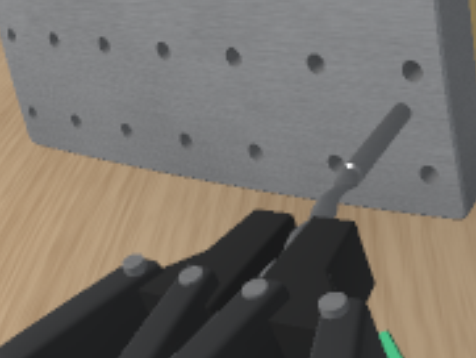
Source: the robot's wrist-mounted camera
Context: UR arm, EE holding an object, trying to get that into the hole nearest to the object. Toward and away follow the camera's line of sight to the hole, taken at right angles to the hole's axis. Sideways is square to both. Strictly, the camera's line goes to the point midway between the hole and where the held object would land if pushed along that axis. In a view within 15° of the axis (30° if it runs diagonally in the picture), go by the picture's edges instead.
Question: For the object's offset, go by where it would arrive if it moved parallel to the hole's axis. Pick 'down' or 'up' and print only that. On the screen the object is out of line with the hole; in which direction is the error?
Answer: down
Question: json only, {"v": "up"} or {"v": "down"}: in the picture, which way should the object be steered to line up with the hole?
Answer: {"v": "up"}
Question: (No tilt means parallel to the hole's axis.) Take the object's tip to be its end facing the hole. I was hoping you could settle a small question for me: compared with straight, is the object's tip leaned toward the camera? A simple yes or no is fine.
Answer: No
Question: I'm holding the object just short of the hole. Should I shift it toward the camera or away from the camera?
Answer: I should shift it toward the camera.
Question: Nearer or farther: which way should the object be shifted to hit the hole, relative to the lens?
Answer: Nearer
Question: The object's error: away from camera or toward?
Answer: Away from the camera.
